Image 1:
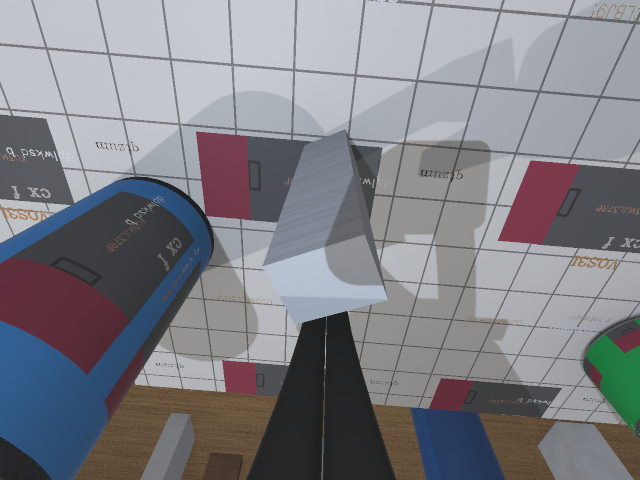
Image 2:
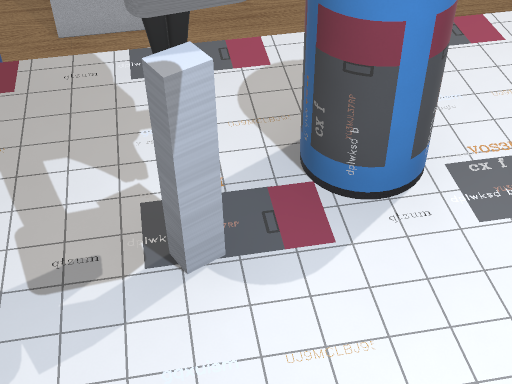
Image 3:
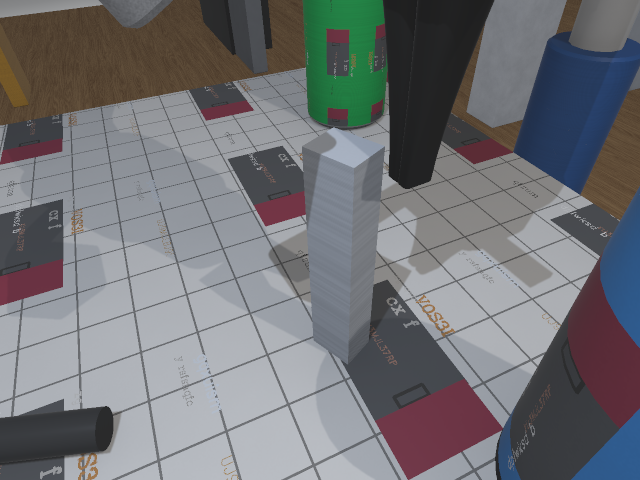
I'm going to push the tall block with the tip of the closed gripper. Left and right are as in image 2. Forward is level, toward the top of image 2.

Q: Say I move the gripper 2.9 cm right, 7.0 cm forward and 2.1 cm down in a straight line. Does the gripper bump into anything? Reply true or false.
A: false
